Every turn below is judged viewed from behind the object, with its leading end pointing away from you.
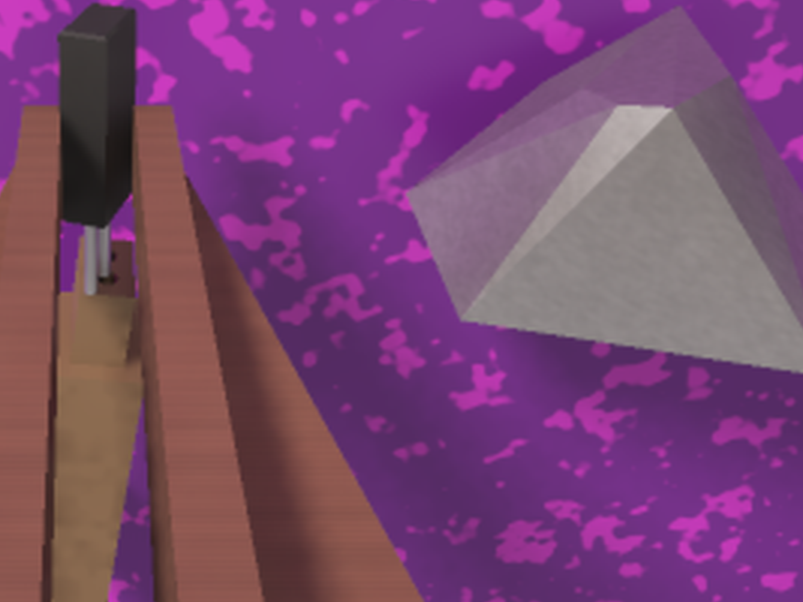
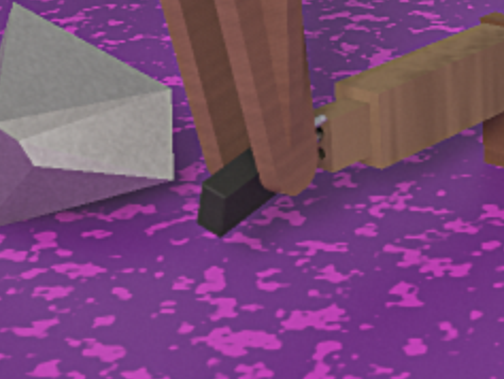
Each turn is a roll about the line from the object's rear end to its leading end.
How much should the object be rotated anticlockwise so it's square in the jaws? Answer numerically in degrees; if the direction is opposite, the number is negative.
21
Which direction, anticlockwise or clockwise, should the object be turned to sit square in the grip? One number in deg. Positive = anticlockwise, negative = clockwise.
21
